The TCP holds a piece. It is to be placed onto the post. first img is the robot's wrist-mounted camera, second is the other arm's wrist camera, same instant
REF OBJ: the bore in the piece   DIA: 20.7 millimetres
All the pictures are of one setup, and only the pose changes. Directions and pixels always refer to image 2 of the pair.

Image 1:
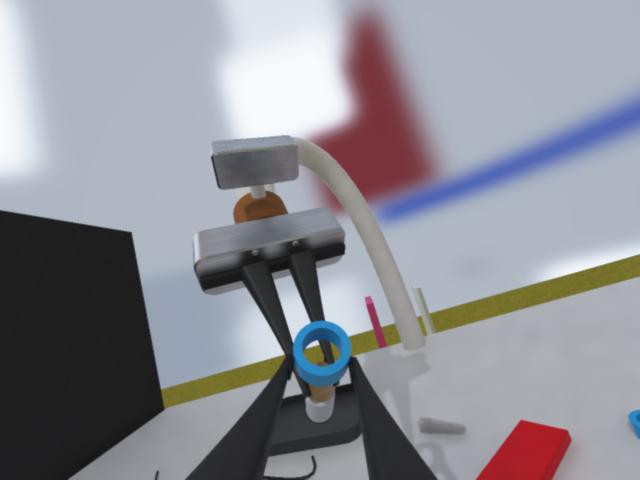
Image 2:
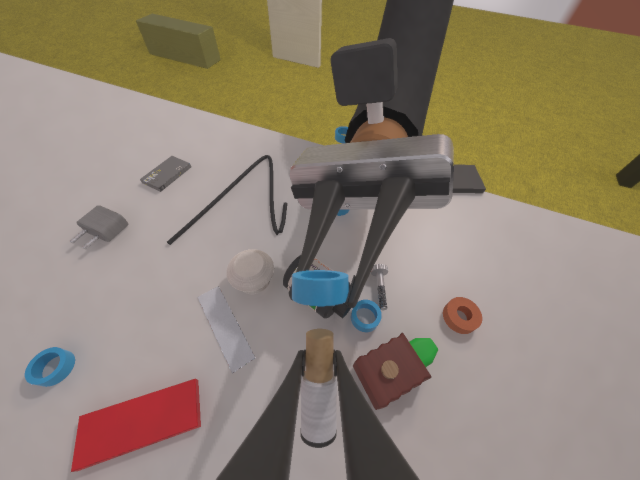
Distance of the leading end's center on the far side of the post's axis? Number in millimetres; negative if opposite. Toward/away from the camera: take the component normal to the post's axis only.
0.0
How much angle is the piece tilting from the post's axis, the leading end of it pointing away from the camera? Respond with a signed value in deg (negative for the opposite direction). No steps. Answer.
0
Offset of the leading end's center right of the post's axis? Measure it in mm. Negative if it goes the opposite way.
0.0
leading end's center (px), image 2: (320, 298)
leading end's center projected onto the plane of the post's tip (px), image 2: (319, 333)

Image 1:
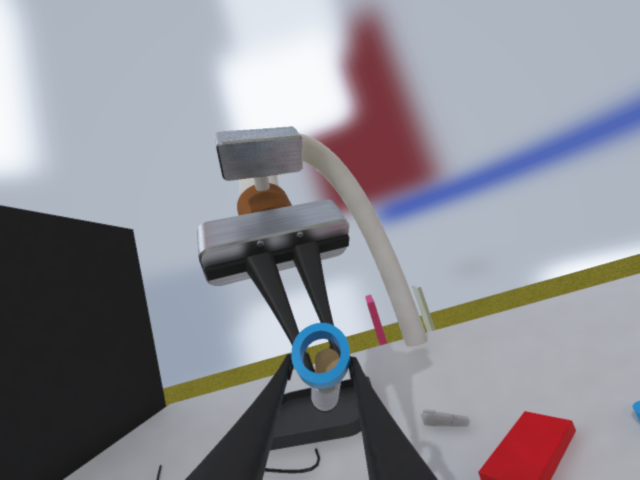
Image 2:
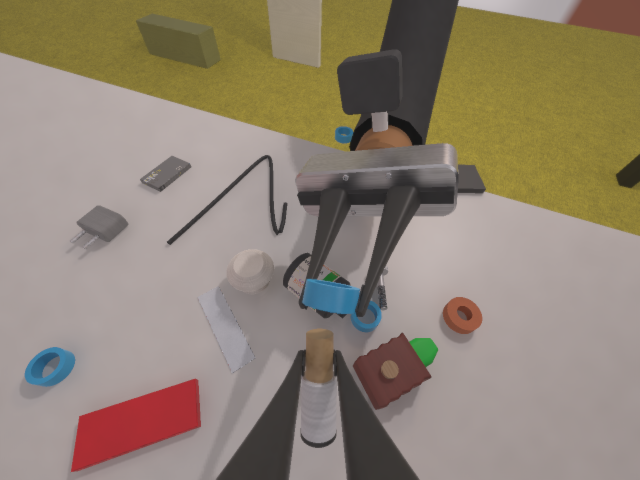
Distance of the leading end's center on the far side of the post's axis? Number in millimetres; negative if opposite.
+4.0
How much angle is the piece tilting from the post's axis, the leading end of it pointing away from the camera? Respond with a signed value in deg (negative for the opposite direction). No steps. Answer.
-7
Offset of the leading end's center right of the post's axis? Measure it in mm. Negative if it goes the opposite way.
+4.9
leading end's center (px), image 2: (329, 307)
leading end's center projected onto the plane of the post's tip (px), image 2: (328, 331)

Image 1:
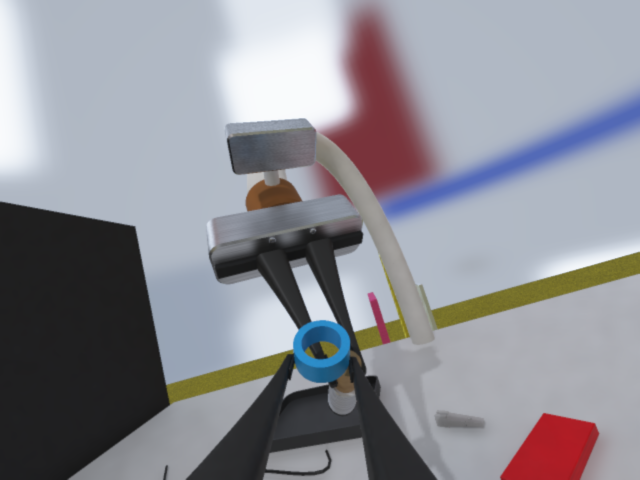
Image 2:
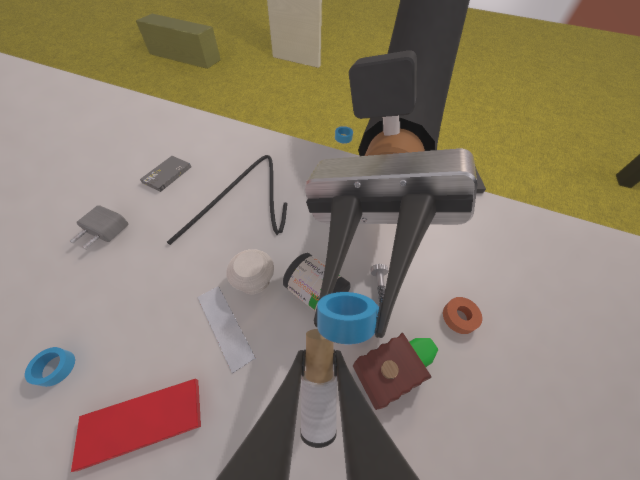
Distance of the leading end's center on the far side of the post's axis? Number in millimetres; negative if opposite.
-4.7
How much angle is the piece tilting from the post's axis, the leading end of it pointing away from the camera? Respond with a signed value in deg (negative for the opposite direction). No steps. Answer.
+11
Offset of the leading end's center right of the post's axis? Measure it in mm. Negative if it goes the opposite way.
+13.7
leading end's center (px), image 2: (346, 327)
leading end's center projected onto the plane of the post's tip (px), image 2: (346, 338)

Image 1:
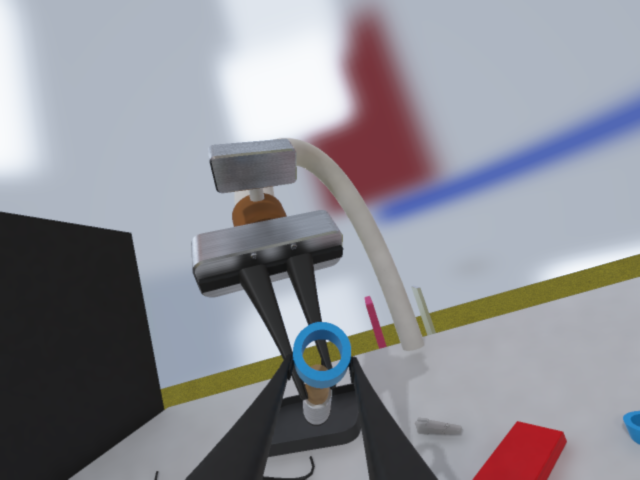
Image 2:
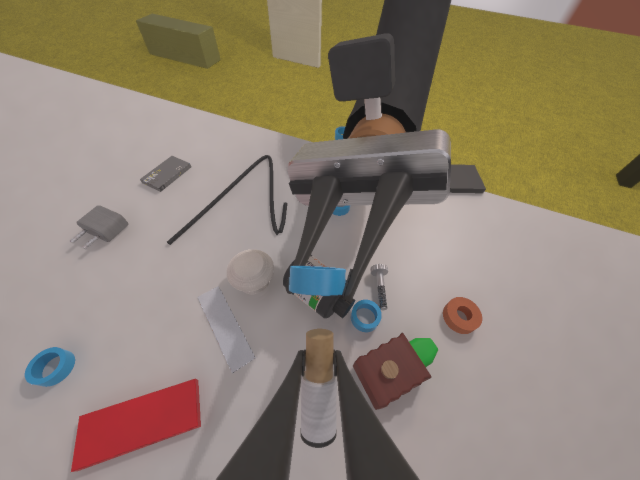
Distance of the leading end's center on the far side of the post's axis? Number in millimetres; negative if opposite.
+0.6
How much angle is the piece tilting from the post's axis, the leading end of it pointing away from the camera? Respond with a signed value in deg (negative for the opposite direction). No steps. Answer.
-6
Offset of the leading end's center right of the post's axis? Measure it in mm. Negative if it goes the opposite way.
-1.7
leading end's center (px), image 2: (316, 291)
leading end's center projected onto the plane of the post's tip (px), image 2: (316, 333)

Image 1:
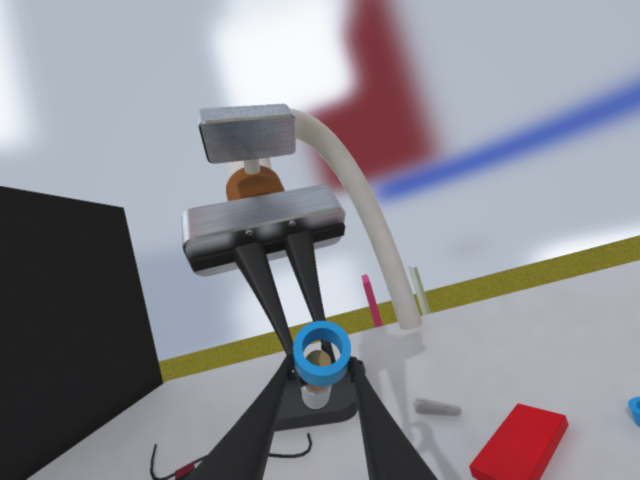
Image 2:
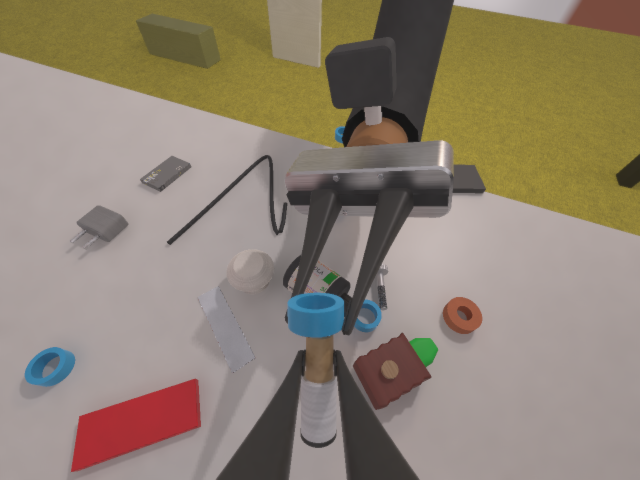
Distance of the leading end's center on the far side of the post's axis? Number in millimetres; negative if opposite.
-0.1
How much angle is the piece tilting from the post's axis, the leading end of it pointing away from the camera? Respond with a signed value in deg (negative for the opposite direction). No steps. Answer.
+5
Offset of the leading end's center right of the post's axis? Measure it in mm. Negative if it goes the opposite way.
-2.0
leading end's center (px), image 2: (316, 324)
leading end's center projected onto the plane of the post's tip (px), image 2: (315, 333)

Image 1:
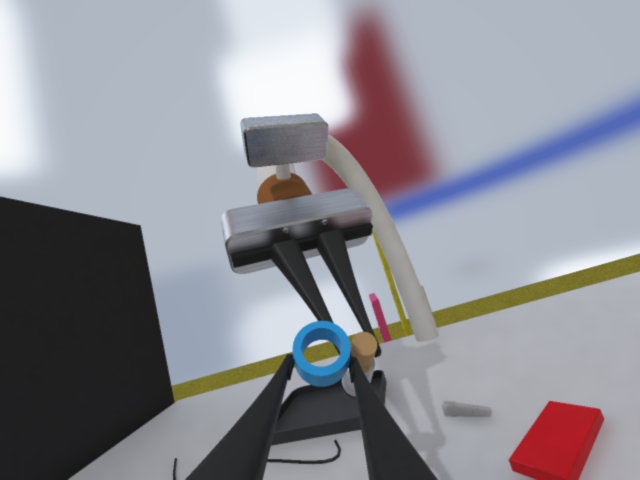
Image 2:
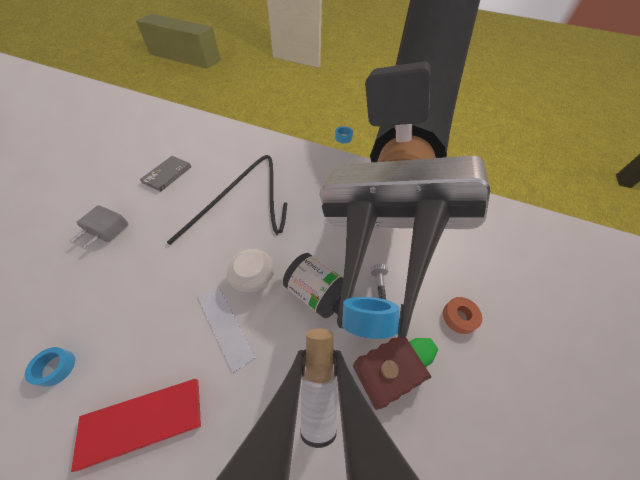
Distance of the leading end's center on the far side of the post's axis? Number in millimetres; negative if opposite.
+3.3
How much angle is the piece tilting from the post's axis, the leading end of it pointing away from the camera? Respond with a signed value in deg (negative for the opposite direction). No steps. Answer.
+1
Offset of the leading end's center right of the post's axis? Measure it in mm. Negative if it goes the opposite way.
+26.4
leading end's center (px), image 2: (369, 327)
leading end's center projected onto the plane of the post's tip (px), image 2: (369, 333)
